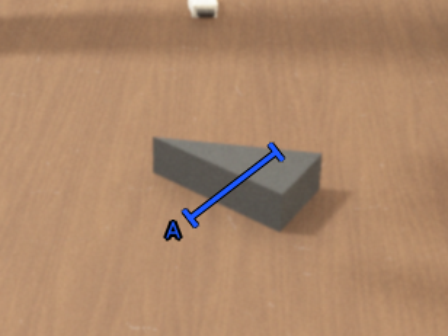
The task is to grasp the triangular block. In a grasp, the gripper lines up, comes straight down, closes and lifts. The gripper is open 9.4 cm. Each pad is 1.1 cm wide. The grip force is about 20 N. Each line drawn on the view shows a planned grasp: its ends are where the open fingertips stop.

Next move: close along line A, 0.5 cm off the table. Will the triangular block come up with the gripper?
Yes
